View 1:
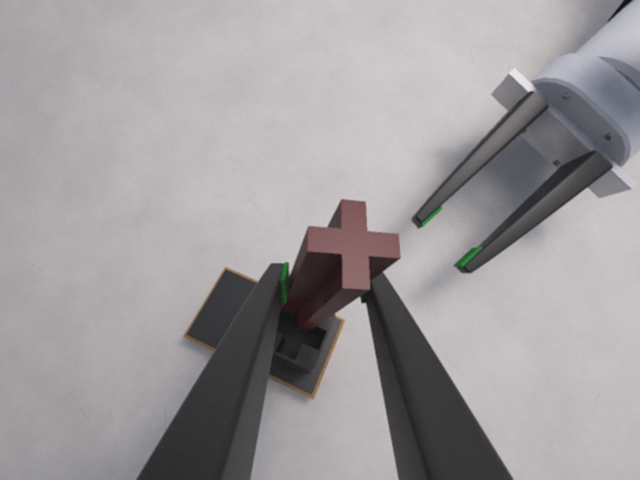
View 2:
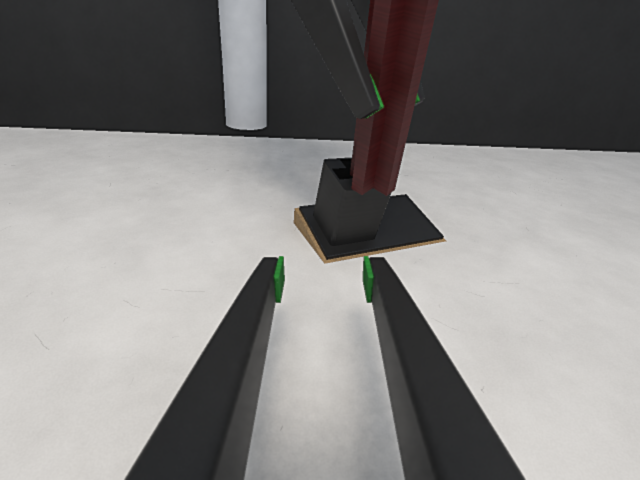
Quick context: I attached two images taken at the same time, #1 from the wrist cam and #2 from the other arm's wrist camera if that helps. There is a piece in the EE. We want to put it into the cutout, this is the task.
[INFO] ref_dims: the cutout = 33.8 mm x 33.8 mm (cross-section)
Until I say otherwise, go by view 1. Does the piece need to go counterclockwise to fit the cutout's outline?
No
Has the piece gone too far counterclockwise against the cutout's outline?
Yes
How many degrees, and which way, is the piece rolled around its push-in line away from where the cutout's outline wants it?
23° counterclockwise.
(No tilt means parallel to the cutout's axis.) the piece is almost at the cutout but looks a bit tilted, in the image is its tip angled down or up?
its tip is angled up.
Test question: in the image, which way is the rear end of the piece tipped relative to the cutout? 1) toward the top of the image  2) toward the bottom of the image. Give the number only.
2
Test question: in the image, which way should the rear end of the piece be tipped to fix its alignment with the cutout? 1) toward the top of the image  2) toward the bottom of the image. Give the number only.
1
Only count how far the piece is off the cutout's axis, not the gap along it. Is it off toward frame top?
Yes
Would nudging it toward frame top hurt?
Yes
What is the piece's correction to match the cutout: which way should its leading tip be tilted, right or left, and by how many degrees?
Right, 7 degrees
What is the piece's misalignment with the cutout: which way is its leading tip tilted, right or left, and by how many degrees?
Left, 7 degrees
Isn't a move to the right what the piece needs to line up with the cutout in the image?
No
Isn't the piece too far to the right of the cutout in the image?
Yes
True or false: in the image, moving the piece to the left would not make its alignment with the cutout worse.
True
